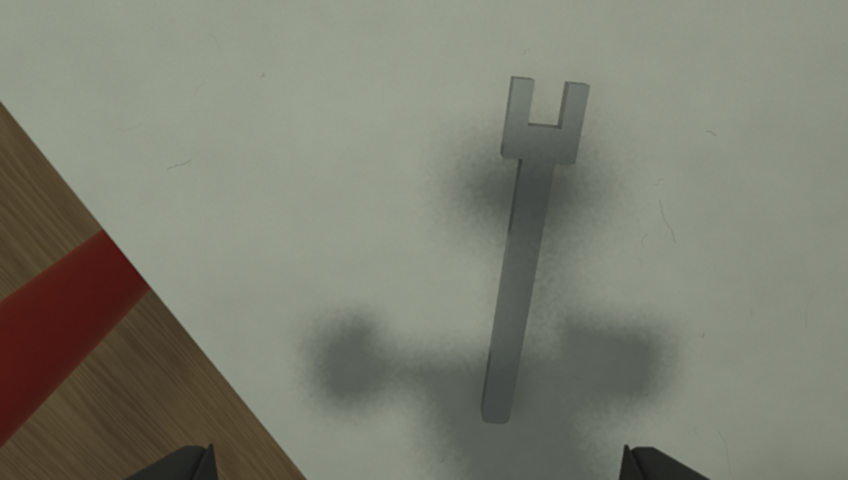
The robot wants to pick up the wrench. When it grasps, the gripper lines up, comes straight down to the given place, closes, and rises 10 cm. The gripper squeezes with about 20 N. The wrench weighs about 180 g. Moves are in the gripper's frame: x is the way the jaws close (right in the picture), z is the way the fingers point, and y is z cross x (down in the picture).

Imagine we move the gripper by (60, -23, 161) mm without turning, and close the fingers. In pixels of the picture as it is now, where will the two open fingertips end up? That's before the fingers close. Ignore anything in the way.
(471, 151) and (648, 152)

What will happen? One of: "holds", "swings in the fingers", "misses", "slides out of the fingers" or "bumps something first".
holds

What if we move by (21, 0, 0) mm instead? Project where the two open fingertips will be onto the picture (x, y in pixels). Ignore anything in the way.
(328, 471) and (729, 471)
